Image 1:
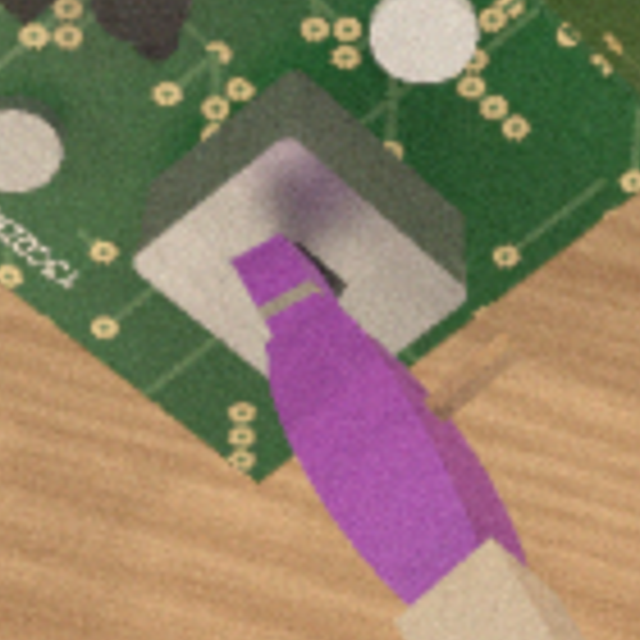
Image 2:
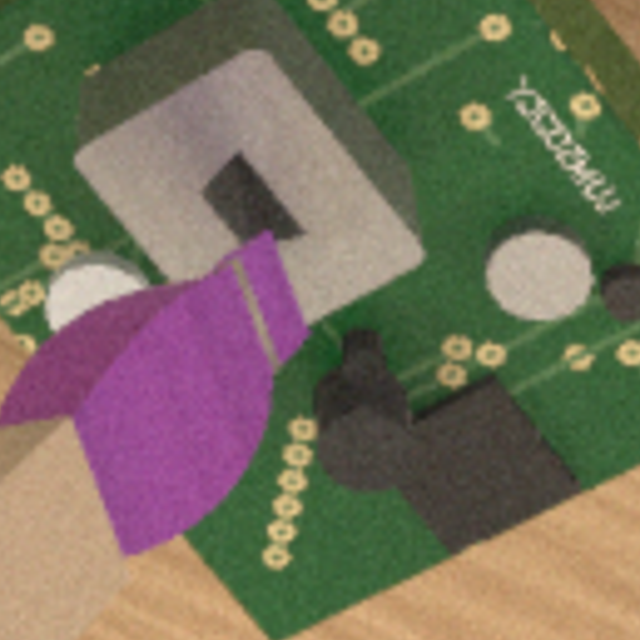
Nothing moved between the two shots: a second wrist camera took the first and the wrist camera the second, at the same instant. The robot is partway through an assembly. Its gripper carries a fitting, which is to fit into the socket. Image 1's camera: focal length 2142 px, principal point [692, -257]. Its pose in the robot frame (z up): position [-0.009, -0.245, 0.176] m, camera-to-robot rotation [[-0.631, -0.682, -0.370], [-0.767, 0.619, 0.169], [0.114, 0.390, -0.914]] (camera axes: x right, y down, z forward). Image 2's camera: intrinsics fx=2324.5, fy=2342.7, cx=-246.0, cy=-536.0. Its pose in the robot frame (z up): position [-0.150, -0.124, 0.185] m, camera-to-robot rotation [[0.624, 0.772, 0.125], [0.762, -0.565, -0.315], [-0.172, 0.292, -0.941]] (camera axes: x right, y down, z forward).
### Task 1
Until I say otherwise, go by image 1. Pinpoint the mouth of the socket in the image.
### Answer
[302, 279]

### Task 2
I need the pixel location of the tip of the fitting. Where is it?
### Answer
[276, 265]

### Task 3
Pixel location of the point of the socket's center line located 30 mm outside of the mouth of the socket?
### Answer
[274, 599]

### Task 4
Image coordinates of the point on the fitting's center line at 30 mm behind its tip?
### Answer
[469, 594]

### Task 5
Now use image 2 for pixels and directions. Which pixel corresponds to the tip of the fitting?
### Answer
[266, 284]

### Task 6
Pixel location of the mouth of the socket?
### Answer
[247, 206]

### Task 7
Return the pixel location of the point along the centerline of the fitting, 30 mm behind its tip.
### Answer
[54, 496]

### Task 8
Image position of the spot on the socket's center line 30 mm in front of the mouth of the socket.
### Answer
[263, 537]

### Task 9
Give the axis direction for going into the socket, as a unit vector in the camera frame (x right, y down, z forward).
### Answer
[0.17, -0.29, 0.94]

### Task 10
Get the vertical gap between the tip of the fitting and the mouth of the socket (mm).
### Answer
3 mm

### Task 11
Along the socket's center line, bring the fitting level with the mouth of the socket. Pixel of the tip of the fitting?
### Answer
[264, 255]

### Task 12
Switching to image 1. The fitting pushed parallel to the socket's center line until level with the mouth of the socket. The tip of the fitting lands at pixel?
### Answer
[279, 238]

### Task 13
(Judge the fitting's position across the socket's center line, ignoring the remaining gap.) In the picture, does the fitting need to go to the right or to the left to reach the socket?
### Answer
It needs to go to the right.

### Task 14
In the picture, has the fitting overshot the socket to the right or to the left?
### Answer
It has overshot to the left.

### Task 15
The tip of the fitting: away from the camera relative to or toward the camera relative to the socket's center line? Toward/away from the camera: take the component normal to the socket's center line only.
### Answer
toward

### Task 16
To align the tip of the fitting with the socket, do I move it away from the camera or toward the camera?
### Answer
away

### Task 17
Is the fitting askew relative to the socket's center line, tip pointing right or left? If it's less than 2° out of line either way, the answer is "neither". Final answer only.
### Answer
left

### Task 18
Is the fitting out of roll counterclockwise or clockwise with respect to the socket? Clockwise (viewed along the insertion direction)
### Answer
clockwise

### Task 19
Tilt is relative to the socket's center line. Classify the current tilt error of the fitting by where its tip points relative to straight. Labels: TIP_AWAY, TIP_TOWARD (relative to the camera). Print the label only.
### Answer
TIP_TOWARD

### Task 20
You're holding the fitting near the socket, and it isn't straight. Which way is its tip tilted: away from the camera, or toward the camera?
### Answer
toward

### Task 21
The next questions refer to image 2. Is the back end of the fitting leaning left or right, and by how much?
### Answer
Left, 23°
